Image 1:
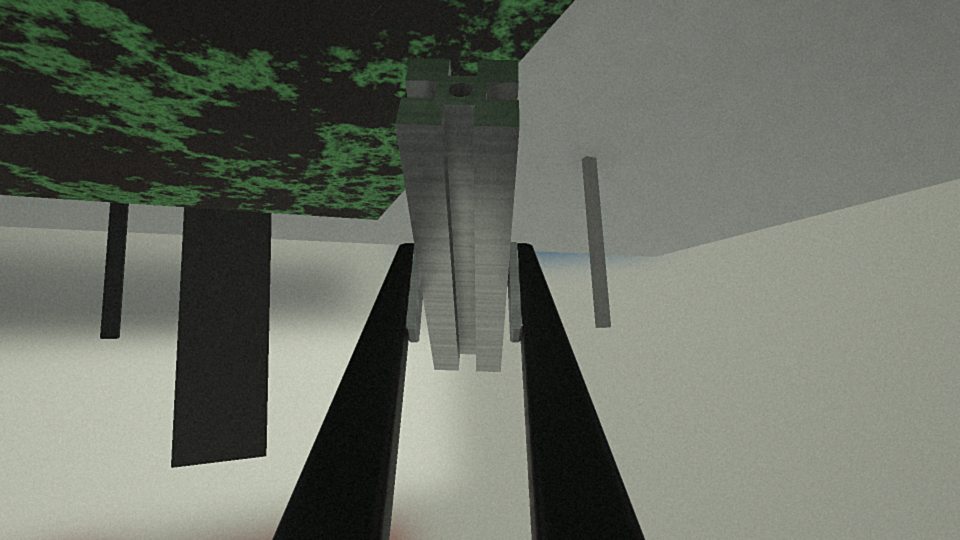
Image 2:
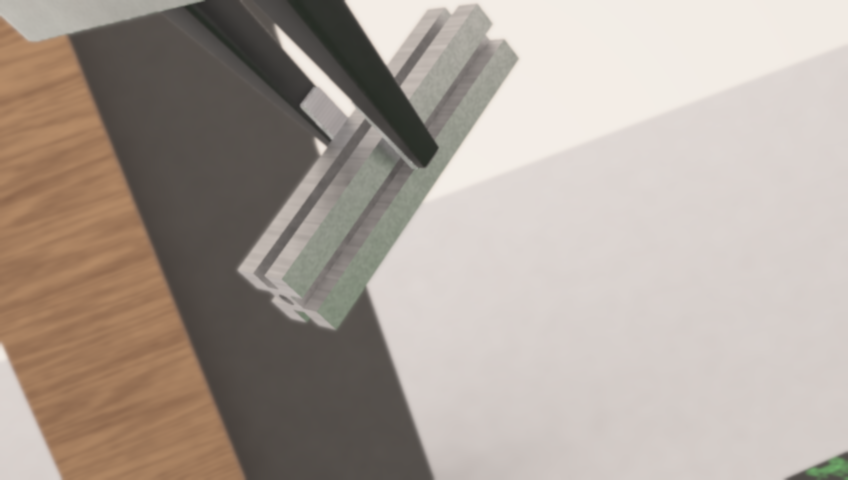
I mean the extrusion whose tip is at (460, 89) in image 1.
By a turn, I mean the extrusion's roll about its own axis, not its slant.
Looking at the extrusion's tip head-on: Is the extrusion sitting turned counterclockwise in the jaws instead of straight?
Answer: no
